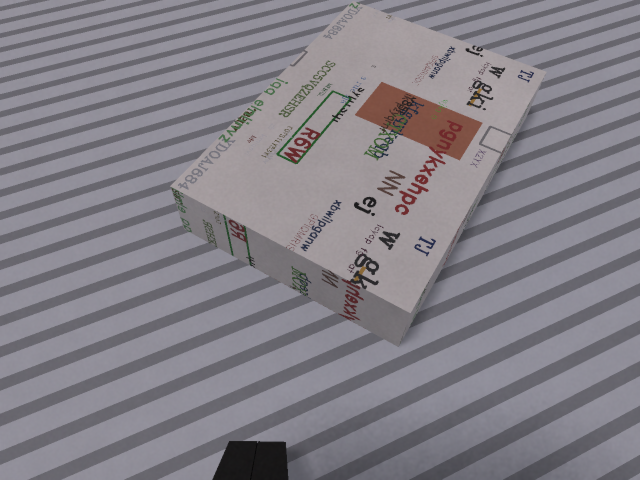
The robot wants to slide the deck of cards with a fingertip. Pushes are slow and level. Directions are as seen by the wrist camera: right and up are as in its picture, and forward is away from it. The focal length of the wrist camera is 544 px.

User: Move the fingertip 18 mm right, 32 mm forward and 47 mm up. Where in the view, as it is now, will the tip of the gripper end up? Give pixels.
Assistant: (344, 216)

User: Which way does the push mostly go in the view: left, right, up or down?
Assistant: up

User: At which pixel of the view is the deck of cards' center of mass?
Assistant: (372, 147)

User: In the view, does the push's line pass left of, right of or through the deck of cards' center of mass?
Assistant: Through it

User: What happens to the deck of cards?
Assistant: It slides along with almost no turn.

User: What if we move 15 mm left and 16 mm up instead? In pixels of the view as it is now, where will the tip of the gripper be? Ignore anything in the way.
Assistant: (183, 370)

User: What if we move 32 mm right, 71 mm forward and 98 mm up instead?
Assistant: (381, 66)

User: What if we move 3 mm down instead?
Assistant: (258, 468)
